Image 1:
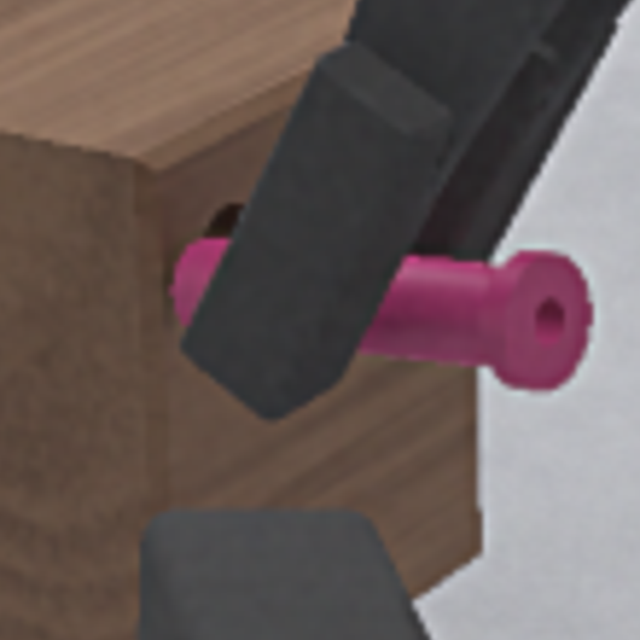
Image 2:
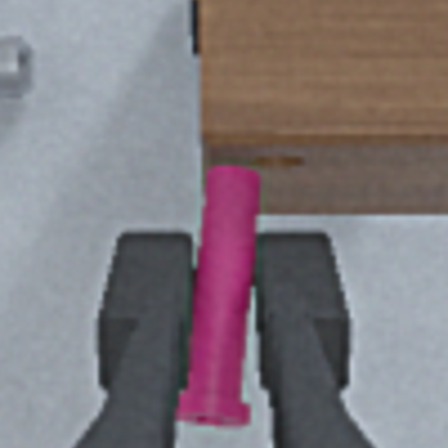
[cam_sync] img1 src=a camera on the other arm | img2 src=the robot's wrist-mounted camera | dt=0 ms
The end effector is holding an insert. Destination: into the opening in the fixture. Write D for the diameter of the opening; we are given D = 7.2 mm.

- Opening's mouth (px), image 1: [228, 250]
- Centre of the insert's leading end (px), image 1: [205, 286]
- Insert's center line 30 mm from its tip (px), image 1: [546, 322]
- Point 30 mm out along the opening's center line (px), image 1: [593, 329]
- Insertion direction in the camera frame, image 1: [-0.74, -0.20, 0.64]
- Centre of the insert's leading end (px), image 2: [234, 175]
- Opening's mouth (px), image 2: [276, 161]
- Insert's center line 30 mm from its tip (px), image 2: [209, 418]
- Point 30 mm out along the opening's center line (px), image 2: [278, 408]
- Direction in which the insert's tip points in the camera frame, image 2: [0.10, -0.94, 0.34]
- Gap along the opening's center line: 2 mm
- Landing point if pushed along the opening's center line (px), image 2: [234, 162]
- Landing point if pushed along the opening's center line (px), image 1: [186, 282]
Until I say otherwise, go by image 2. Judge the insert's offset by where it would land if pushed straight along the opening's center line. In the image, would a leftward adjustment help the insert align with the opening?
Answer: No
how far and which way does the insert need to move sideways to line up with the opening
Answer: 5 mm right
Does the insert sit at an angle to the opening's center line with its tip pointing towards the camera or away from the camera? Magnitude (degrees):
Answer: Away, 9°
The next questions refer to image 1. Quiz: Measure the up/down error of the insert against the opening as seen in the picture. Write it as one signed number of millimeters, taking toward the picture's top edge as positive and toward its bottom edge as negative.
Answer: -3 mm
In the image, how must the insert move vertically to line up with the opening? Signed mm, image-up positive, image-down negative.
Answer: +3 mm
